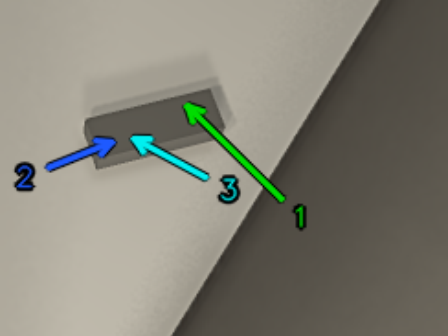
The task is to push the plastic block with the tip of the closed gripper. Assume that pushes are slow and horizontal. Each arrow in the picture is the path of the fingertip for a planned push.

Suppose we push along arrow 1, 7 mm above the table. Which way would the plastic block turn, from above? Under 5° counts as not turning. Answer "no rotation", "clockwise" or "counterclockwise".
counterclockwise
